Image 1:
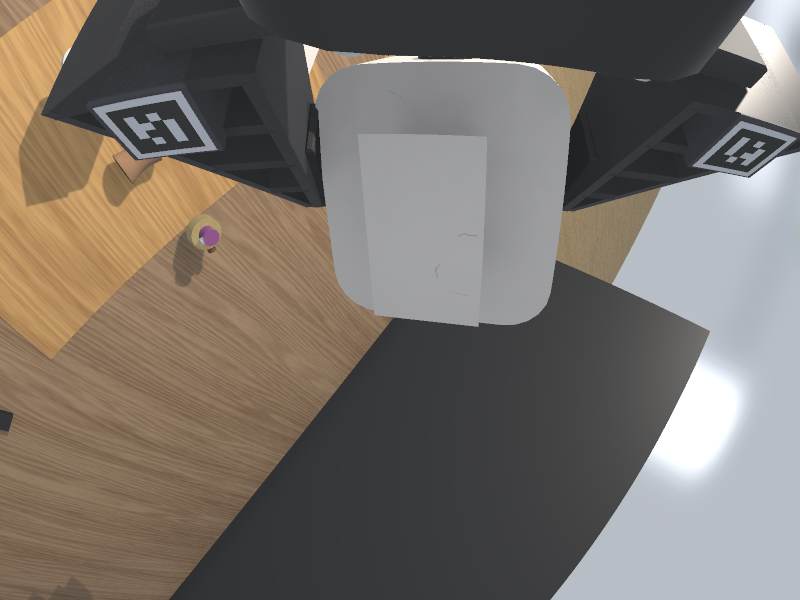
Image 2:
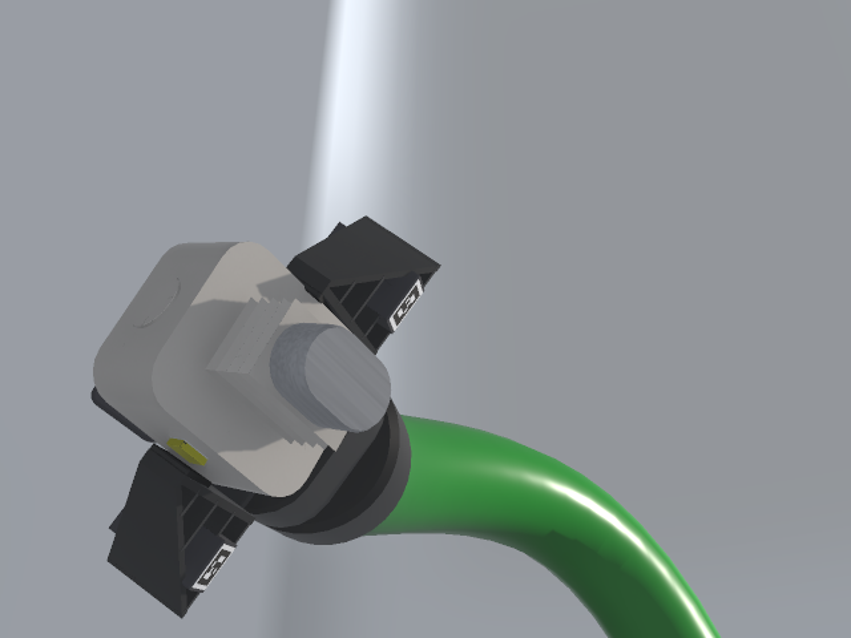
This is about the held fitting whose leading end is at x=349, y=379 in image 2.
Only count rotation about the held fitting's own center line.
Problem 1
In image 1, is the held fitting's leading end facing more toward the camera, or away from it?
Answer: away

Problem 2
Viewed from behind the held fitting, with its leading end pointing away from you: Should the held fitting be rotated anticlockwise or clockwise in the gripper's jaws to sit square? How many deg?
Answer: clockwise, 3 degrees

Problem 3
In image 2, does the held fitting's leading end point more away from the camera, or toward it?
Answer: toward

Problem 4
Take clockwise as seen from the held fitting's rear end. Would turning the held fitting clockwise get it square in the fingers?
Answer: yes

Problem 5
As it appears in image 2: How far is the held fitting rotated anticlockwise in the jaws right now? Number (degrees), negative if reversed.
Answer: -3

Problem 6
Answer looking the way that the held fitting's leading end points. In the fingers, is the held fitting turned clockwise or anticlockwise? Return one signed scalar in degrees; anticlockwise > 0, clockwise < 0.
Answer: +3
